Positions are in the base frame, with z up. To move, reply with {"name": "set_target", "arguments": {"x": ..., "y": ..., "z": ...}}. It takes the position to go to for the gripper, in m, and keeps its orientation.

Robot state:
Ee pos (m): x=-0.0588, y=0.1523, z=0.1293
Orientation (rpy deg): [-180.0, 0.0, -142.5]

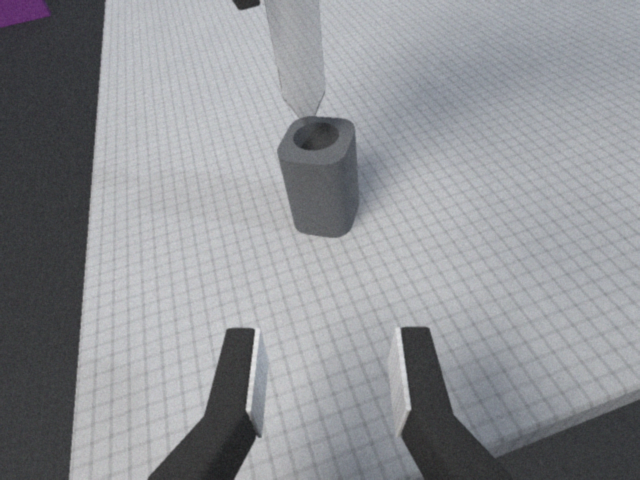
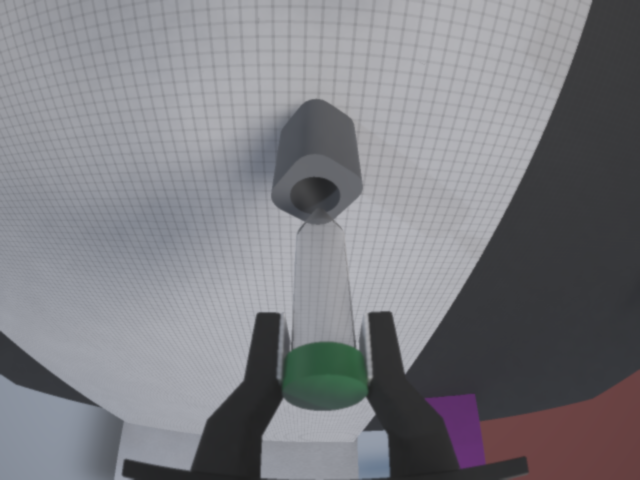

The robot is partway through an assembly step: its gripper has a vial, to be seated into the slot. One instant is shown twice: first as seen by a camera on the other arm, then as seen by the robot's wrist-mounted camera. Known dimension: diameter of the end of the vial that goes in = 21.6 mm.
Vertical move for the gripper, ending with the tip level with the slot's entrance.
{"name": "set_target", "arguments": {"x": -0.0588, "y": 0.1523, "z": 0.1223}}
